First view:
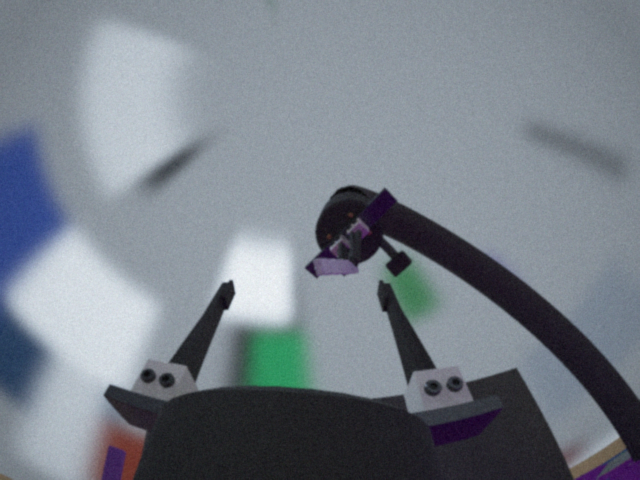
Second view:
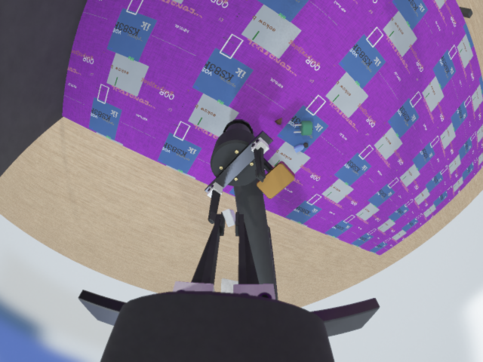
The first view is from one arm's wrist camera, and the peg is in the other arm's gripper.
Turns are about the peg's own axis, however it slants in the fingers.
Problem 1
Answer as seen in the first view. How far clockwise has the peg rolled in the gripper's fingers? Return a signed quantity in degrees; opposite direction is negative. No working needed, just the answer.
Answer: +22
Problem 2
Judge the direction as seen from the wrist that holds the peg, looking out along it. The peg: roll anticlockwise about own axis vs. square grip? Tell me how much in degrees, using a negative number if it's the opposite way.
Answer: +22
